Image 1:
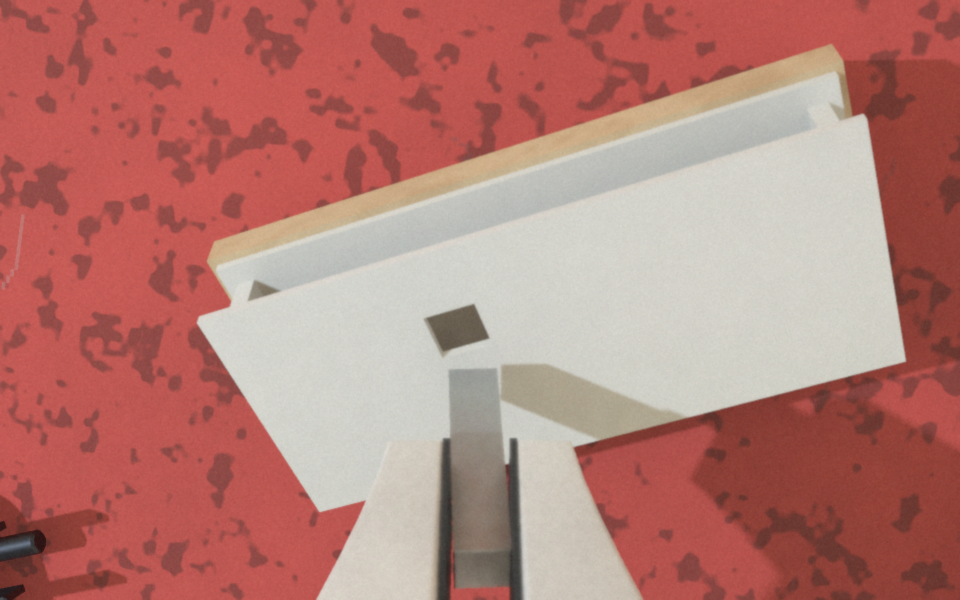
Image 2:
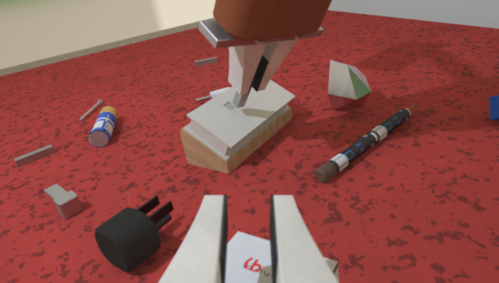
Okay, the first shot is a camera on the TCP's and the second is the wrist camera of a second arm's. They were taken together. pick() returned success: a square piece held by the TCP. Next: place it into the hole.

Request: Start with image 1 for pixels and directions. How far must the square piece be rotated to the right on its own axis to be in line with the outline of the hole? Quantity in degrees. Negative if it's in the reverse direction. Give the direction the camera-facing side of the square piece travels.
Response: -20
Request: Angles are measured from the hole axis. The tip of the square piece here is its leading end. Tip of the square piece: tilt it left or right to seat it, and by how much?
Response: Right by 2°
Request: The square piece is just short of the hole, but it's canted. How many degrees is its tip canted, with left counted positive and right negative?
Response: +2°
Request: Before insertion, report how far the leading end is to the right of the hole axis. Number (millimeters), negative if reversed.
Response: 2
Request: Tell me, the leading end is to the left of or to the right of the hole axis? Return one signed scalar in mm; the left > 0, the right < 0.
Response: -2
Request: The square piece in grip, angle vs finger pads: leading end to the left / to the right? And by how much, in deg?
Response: 2 degrees left
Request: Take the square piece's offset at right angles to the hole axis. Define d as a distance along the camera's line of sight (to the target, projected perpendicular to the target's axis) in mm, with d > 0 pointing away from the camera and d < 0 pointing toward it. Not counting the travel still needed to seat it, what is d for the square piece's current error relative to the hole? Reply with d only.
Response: 6
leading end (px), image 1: [472, 386]
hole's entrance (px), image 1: [458, 331]
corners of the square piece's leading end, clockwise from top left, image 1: [448, 368], [497, 367], [496, 403], [449, 404]
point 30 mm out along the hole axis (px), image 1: [453, 476]
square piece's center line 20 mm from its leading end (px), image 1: [478, 485]
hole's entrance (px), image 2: [230, 106]
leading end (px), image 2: [238, 104]
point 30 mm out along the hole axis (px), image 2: [239, 75]
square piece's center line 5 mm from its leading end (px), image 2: [239, 99]
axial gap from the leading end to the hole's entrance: 6 mm
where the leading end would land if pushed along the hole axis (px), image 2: [236, 110]
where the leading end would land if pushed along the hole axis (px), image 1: [473, 361]
